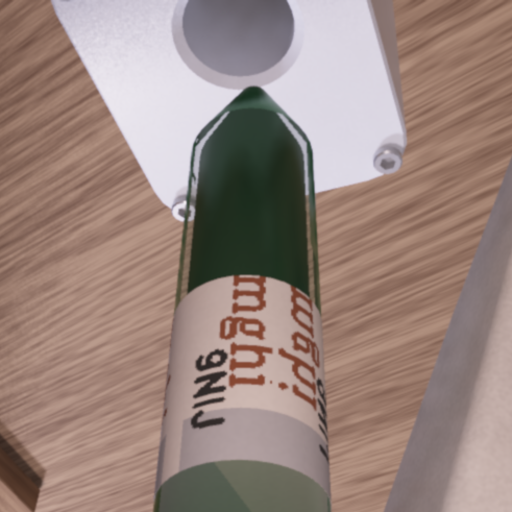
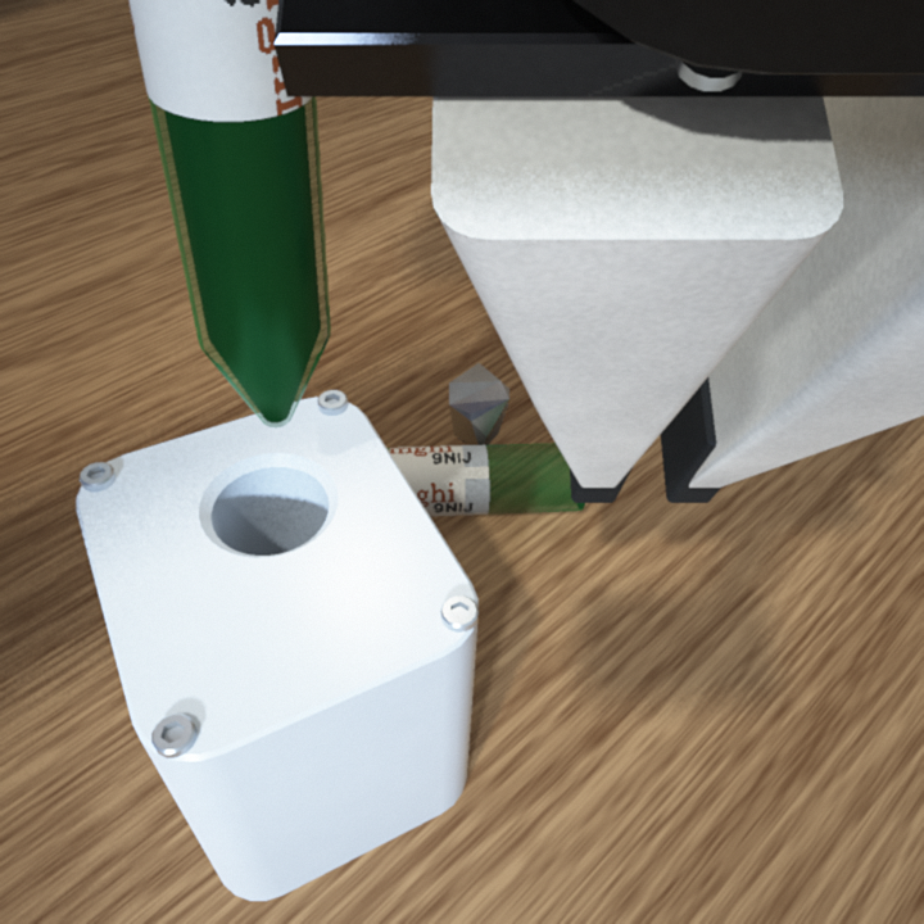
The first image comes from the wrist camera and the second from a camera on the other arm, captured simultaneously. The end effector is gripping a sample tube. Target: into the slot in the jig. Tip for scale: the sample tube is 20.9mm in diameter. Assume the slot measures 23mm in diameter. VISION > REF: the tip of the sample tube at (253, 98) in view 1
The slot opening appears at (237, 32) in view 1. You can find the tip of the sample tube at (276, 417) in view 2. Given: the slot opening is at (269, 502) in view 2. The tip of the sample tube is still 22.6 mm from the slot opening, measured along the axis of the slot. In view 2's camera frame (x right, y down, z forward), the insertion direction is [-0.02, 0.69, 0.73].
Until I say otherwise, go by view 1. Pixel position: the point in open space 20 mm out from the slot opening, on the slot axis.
(230, 88)
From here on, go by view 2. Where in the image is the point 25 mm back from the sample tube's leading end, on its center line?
(260, 298)
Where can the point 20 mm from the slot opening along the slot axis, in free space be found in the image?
(253, 429)
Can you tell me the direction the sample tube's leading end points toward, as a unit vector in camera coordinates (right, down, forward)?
[-0.06, 0.70, 0.71]
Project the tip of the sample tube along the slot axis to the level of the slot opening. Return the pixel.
(292, 501)
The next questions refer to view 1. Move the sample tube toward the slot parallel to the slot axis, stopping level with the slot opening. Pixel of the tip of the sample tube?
(259, 33)
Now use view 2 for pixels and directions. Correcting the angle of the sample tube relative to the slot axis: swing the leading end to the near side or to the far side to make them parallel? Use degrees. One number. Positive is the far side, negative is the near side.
+1
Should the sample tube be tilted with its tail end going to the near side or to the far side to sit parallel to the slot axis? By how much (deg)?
1 deg to the near side
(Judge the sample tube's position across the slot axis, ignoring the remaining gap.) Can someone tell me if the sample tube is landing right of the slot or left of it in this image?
It's landing right of it.
